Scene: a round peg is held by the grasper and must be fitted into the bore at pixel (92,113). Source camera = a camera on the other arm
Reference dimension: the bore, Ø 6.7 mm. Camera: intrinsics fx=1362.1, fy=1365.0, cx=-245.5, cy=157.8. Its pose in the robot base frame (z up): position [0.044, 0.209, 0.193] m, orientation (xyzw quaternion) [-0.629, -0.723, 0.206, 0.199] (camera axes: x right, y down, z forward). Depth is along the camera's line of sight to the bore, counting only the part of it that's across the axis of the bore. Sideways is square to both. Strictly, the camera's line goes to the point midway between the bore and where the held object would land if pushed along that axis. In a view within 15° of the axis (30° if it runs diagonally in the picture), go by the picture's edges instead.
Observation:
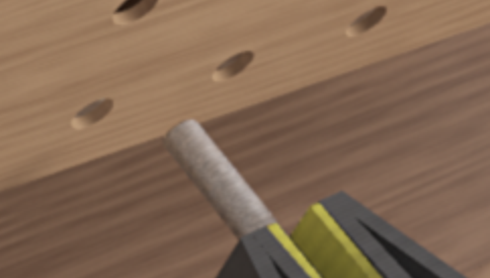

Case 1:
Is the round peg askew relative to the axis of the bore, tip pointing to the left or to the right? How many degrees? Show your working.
Tip at (177, 130)
10 mm back along its center line: (221, 185)
If it were straight, that would be at (216, 187)
The difference has a component of 5.2 px to the right
At about 7.62 px/mm, that's 5.2 / 7.62 = 0.7 mm
Its back end leans asin(0.7 / 10) = 4° that way, so its tip points to the left
=> Left, 4°

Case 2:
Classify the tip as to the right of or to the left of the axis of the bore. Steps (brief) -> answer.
Tip at (177, 130), bore at (92, 113)
Gap along the axis ≈ 7.5 mm
Pushed straight in, it lands at (149, 90)
Its miss has a component of 60.4 px to the right
Scale that way ≈ 7.25 px/mm
Offset = 60.4 / 7.25 = 8.3 mm
=> Right

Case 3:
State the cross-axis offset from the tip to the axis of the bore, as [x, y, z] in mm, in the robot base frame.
[4.5, -7.9, -1.1]

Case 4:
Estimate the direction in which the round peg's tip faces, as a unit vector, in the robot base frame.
[-0.83, -0.56, -0.01]

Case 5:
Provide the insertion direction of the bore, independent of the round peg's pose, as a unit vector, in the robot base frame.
[-0.87, -0.49, 0.00]

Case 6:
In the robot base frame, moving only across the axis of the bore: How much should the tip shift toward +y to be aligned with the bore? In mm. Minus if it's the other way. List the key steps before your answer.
Move to the right ≈ -8.3 mm, along [-0.42, 0.74, 0.52]
Move away from the viewer ≈ -3.7 mm, along [-0.26, 0.45, -0.85]
y: -8.3 × 0.74 + -3.7 × 0.45 = -7.8 mm
=> -7.8
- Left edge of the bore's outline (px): (72, 126)
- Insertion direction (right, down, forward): [-0.38, -0.78, 0.50]
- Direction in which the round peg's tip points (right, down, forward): [-0.44, -0.75, 0.49]
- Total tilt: 4°
